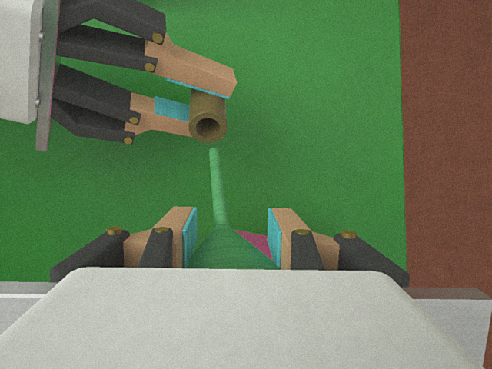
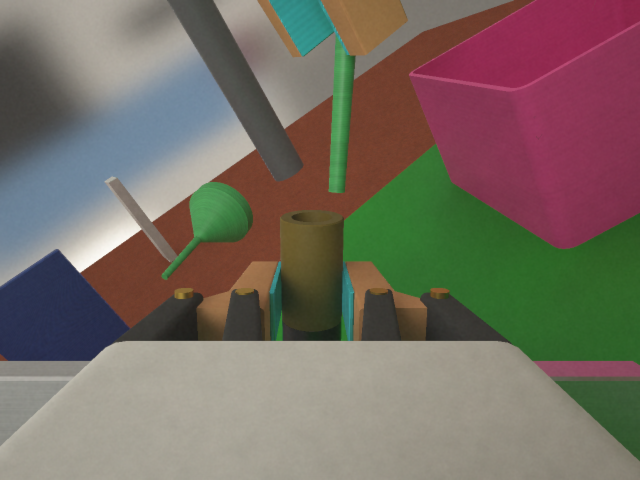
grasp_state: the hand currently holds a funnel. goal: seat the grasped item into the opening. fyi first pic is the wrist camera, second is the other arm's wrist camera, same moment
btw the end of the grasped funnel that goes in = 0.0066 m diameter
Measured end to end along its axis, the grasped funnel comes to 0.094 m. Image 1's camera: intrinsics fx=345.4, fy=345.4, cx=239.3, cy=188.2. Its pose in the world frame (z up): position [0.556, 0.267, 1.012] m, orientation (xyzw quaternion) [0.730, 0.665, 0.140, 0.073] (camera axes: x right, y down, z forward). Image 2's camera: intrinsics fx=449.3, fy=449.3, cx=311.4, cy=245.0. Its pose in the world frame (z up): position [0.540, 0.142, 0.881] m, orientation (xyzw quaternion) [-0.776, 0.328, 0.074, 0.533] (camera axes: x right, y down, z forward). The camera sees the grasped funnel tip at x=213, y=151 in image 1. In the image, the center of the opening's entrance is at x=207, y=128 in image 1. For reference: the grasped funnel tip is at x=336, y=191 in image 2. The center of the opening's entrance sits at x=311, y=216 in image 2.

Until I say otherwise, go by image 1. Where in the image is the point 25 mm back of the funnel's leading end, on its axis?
x=217, y=187

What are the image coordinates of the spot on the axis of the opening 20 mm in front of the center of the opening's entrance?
x=208, y=153

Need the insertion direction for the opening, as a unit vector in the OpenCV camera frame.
[-0.07, -0.73, 0.68]

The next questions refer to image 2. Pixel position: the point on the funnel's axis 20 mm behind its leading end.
x=340, y=128

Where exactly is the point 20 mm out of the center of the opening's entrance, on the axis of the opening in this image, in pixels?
x=311, y=152

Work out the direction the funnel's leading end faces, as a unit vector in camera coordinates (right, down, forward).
[-0.05, 0.97, 0.23]

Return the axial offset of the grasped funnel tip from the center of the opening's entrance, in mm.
7

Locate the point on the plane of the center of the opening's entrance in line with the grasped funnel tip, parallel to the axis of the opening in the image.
x=336, y=212

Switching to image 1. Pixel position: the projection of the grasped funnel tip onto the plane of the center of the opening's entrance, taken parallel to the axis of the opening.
x=213, y=143

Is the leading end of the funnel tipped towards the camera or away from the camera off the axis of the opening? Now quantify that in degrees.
4° towards

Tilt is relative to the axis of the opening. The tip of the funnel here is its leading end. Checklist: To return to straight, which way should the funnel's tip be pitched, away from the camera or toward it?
The tip should be pitched 4° away from the camera.

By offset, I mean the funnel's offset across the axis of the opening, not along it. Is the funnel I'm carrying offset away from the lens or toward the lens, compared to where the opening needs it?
It's offset away from the lens.

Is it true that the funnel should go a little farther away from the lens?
No

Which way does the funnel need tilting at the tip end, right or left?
Right

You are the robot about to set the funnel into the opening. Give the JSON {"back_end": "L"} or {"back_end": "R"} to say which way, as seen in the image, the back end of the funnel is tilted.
{"back_end": "R"}

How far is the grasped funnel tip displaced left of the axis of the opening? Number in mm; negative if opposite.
-3

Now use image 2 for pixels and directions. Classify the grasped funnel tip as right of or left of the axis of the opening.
Right

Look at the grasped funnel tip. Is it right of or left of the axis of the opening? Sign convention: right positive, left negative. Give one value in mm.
8
